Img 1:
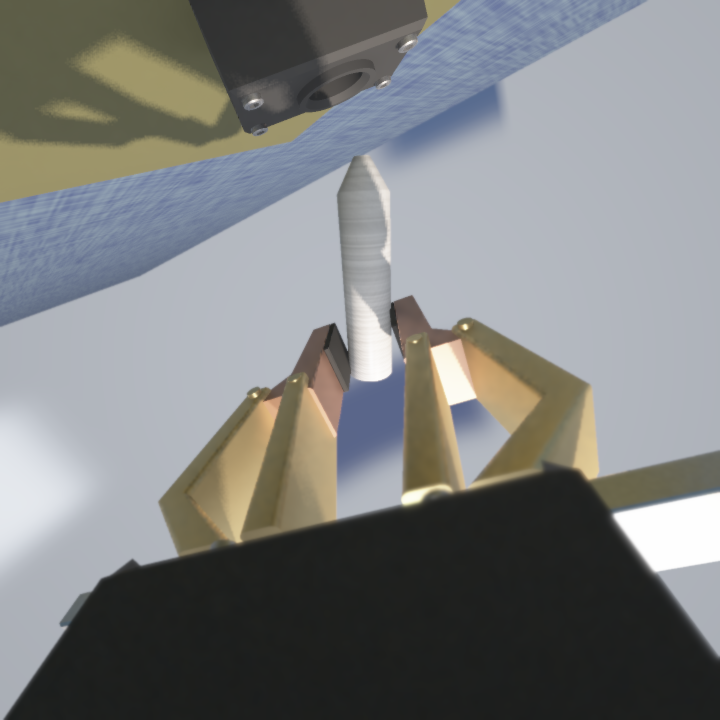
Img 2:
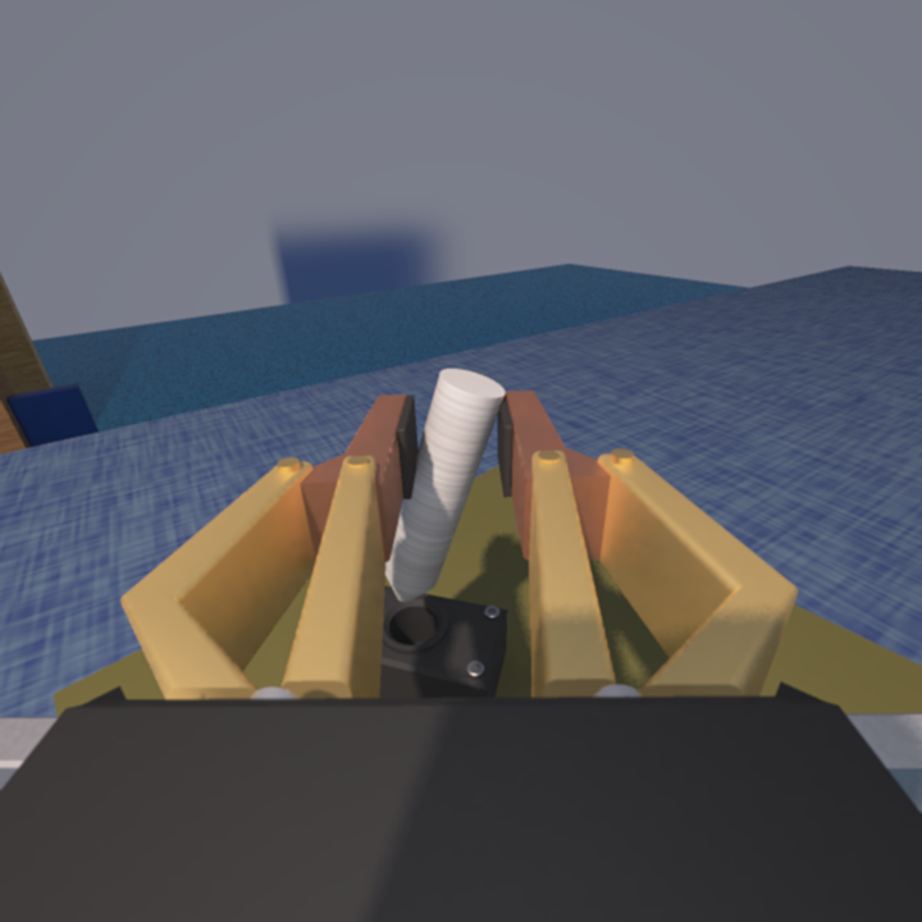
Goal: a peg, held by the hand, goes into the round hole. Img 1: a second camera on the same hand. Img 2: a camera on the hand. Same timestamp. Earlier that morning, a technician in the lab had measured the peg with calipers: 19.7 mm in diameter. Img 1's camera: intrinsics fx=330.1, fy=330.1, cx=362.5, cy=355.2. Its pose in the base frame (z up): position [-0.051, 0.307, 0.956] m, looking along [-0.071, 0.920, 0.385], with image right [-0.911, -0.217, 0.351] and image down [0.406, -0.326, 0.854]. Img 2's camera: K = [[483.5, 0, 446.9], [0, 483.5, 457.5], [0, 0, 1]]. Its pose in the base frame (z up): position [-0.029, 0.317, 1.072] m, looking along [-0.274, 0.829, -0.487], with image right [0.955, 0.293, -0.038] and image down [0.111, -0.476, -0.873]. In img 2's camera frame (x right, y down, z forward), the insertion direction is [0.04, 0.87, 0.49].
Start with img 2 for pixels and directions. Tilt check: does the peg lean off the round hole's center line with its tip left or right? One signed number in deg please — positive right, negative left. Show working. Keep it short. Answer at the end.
Tip at (404, 596)
50 mm back along its center line: (439, 485)
If it were straight, that would be at (391, 482)
The difference has a component of 47.6 px right
At about 3.11 px/mm, that's 47.6 / 3.11 = 15.3 mm
Its tail end leans asin(15.3 / 50) = 18° that way, so its tip points left
So: -18
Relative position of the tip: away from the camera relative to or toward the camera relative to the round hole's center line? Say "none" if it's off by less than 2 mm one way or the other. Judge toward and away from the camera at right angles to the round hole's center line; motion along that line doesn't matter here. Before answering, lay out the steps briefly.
Img 2: tip at (404, 596), round hole at (413, 621)
Img 1: tip at (361, 156), round hole at (337, 92)
Let g be the gap along the axis, d the offset away from img 2's camera, and s the offset to the right in img 2
s ≈ -2.5 mm
In img 2 it looks 9.2 mm out along the axis: 0.68 g + 0.74 d + 0.01 s = 9.2
In img 1 it looks 19.3 mm out along the axis: 0.97 g + 0.25 d + 0.05 s = 19.3
Solving: g = 22.0 mm, d = -7.8 mm
So: Toward
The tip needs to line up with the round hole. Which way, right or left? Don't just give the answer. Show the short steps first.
Tip at (404, 596), round hole at (413, 621)
Gap along the axis ≈ 22.0 mm
Pushed straight in, it lands at (408, 637)
Its miss has a component of 6.4 px left
Scale that way ≈ 2.52 px/mm
Offset = 6.4 / 2.52 = 2.5 mm
So: Right
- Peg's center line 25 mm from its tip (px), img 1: (364, 231)
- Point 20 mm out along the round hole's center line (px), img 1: (357, 154)
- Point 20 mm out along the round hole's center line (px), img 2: (409, 584)
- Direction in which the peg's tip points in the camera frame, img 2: [-0.27, 0.85, 0.46]
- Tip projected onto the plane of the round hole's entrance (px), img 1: (338, 83)
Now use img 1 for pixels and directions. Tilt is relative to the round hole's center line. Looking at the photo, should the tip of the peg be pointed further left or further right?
It should be pointed further left.
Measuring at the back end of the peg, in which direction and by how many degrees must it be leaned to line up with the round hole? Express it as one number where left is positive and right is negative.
-18°
